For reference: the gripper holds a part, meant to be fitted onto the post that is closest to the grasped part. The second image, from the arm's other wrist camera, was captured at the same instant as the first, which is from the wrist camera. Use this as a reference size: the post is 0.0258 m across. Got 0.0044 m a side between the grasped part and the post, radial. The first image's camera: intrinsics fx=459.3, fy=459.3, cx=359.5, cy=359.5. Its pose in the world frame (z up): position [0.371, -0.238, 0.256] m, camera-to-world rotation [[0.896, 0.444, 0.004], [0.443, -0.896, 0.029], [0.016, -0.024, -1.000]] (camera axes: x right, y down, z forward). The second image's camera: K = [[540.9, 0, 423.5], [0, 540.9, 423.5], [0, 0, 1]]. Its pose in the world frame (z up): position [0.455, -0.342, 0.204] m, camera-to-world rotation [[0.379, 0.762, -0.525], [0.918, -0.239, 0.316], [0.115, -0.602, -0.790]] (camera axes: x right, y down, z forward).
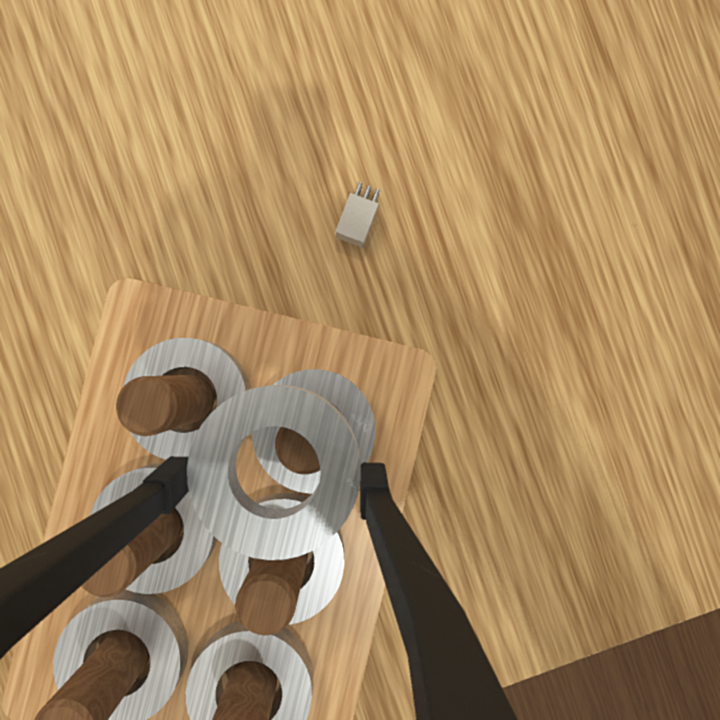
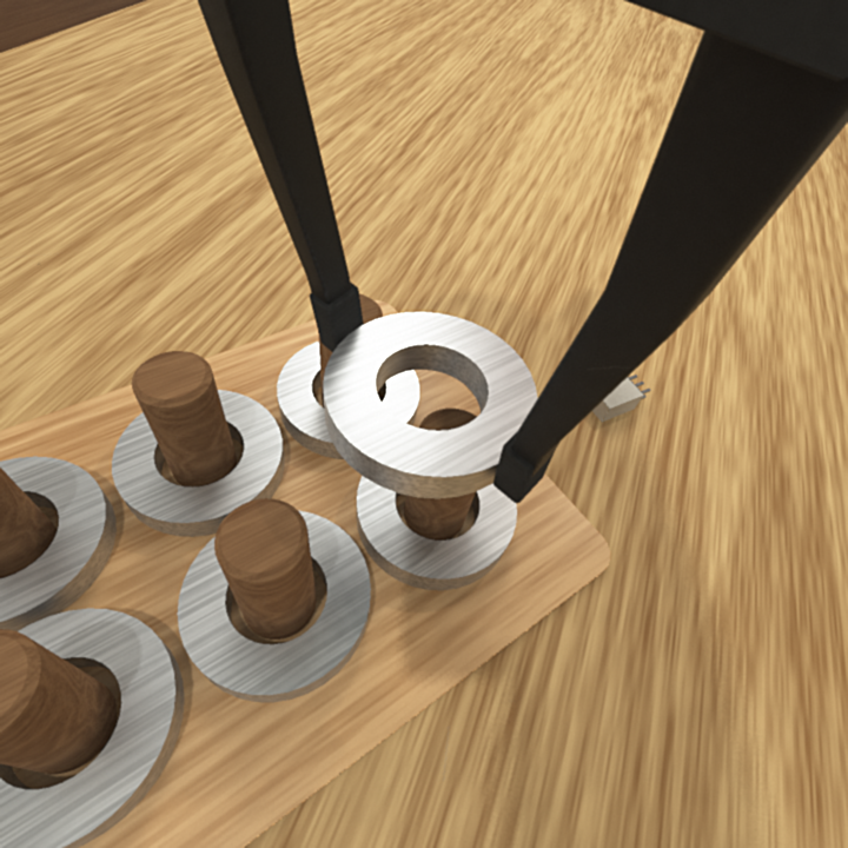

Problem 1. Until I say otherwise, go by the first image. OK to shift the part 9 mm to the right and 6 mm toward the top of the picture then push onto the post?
Yes. It's already straight, so go ahead.
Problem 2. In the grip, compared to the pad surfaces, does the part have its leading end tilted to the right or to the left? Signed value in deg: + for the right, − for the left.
0
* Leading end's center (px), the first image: [279, 465]
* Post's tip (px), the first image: [304, 445]
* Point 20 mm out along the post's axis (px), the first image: [299, 453]
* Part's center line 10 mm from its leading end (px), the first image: [275, 471]
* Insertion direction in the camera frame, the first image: [-0.02, 0.02, 1.00]
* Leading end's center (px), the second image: [427, 409]
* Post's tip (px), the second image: [456, 434]
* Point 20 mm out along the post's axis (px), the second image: [466, 396]
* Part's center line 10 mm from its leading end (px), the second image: [431, 389]
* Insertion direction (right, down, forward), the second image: [-0.12, 0.60, 0.79]
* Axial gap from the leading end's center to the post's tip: 11 mm
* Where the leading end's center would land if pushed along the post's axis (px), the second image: [423, 429]
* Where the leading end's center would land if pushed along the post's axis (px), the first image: [283, 460]
